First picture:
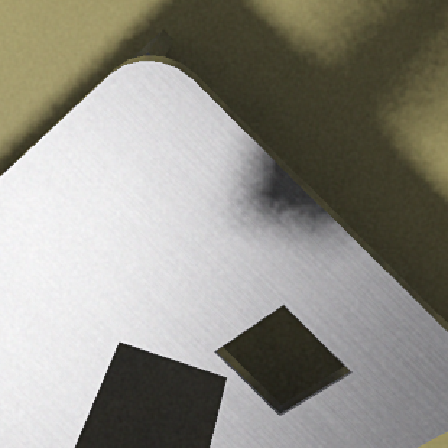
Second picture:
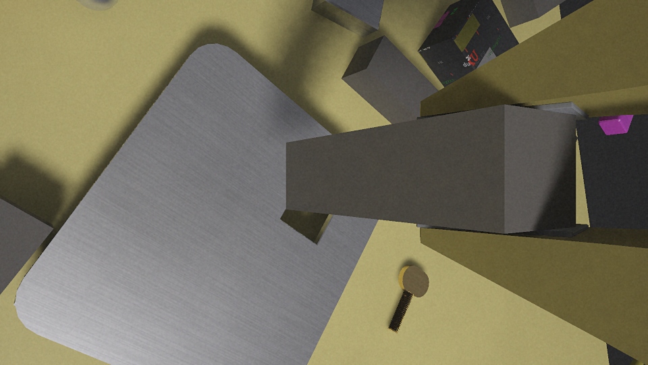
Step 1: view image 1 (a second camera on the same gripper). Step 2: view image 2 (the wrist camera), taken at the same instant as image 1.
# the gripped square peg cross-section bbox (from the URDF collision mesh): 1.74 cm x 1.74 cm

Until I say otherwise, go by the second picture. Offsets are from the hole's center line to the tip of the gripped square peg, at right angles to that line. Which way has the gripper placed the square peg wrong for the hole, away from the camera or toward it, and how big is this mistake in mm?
Toward the camera, 18.8 mm.
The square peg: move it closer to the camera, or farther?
Farther
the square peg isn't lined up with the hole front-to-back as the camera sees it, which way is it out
forward, toward the camera
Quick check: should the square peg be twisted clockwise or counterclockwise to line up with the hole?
clockwise
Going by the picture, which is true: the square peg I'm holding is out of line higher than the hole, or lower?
higher
